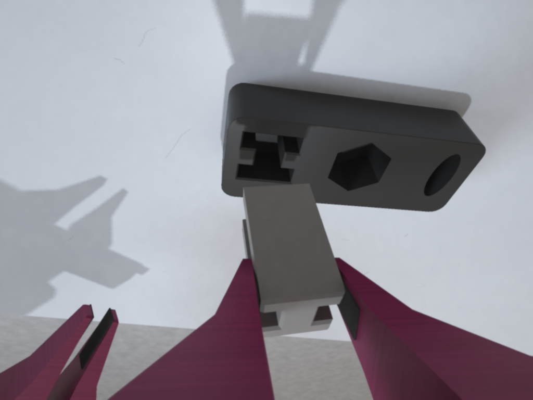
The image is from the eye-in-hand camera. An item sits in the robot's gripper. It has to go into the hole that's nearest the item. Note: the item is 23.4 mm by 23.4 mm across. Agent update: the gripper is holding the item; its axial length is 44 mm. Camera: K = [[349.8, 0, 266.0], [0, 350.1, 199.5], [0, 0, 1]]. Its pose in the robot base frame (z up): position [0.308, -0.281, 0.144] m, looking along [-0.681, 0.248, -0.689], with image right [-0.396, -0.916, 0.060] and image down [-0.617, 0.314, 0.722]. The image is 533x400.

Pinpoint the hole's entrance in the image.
(269, 159)
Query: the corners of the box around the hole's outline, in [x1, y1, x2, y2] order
[237, 133, 302, 182]
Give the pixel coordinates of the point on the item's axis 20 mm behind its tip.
(283, 249)
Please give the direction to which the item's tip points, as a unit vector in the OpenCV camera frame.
[-0.15, -0.72, 0.67]
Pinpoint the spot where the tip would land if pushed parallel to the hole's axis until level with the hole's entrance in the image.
(268, 157)
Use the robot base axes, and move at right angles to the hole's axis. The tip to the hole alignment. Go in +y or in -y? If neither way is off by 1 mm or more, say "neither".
neither
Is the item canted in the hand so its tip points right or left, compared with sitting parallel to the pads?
Left
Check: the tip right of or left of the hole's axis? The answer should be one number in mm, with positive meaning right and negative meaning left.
-0.1
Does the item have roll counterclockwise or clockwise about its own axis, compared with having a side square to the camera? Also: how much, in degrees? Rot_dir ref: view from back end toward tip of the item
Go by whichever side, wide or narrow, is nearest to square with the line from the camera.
Clockwise, 13°
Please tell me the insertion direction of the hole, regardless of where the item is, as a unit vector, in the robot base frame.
[0.00, 0.00, -1.00]
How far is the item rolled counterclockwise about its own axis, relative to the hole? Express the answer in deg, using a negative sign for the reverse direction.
6
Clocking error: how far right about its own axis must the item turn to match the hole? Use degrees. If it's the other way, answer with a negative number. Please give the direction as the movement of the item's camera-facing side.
6
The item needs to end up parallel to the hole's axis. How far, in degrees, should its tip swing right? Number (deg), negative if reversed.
5
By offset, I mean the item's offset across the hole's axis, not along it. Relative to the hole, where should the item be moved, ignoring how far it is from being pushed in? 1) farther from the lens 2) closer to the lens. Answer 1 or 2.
1
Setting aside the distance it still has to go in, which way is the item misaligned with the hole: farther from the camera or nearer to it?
Nearer
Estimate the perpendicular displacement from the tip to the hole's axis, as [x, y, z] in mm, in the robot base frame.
[-1.3, 0.3, 0.0]
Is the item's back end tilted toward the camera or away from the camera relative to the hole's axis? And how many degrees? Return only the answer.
Away, 1°
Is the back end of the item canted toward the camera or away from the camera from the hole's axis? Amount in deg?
Away, 1°
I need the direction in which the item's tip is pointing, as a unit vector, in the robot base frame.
[0.05, 0.08, -1.00]
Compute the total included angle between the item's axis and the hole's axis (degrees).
5°
